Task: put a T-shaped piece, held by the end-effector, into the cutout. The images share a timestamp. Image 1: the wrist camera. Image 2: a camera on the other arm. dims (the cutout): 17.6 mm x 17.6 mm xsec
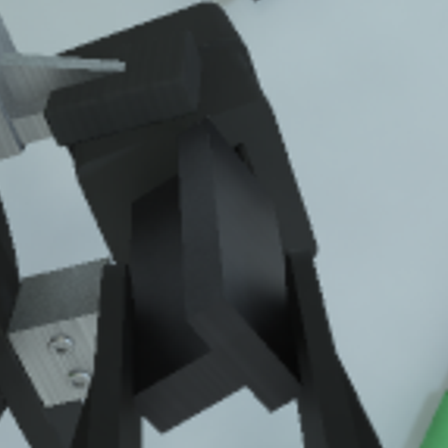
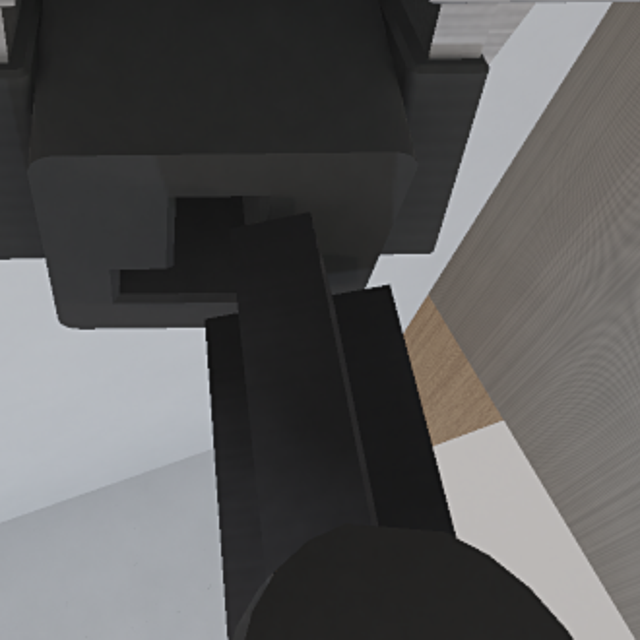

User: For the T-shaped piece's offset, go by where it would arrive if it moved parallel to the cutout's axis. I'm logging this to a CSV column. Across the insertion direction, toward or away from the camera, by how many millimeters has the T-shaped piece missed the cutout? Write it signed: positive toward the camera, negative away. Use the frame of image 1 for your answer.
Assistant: 6.6
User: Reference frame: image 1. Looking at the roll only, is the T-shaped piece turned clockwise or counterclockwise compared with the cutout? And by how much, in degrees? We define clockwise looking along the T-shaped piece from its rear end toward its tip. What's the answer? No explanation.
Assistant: 17 degrees counterclockwise
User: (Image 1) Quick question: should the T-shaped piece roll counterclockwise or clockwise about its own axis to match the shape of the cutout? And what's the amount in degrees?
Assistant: 17 degrees clockwise
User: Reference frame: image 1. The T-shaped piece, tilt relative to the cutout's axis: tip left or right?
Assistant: right
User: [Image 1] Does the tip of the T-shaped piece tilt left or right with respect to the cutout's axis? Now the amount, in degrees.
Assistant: 9 degrees right
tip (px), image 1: (192, 188)
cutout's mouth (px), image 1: (203, 215)
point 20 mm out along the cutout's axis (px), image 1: (230, 282)
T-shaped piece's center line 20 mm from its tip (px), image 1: (197, 262)
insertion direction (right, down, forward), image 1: [-0.28, -0.48, 0.83]
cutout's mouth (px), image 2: (213, 254)
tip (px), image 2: (288, 280)
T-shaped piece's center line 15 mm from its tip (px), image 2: (313, 438)
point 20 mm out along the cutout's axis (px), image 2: (227, 480)
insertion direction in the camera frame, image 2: [-0.02, -0.81, 0.58]
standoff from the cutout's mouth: 0.28 cm
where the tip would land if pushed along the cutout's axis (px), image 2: (285, 253)
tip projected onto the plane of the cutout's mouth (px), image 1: (189, 180)
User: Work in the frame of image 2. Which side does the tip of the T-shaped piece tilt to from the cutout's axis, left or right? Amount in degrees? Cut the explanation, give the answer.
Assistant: 1 degree left
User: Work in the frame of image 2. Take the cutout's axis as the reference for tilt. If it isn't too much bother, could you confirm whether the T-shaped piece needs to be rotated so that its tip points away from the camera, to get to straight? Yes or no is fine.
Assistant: No
